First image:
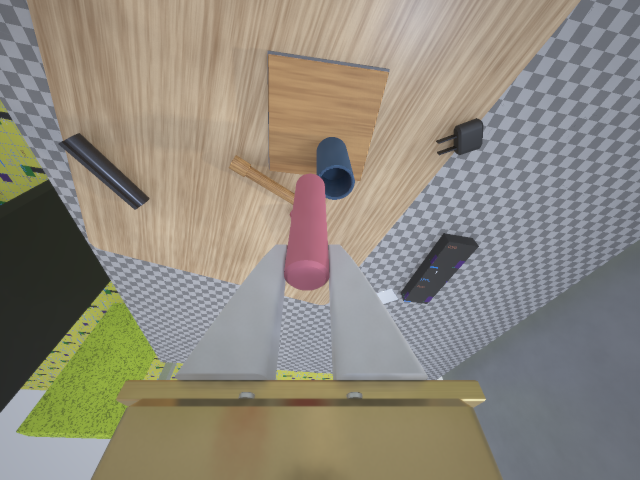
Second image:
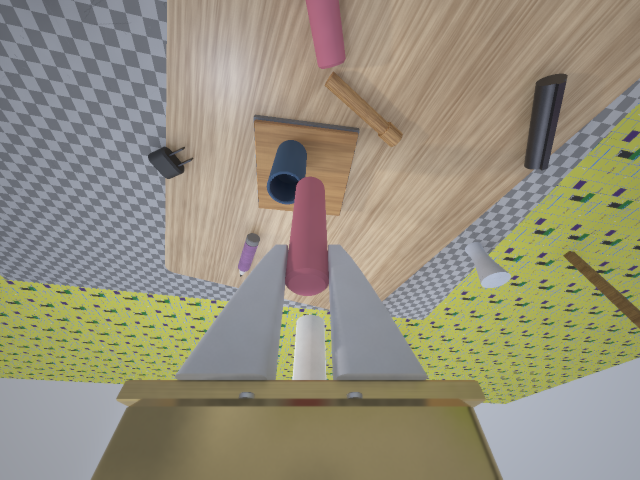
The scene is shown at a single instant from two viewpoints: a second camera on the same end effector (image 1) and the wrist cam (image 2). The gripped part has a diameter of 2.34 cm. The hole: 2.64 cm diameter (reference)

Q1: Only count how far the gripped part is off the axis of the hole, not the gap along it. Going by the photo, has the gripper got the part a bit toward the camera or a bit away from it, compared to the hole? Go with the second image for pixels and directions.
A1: A bit toward the camera, 4.4 mm.
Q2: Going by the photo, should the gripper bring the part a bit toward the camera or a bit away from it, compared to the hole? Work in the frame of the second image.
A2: A bit away from the camera, 4.4 mm.
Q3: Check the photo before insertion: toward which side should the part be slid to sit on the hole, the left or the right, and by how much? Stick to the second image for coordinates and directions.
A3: The left, 20.2 mm
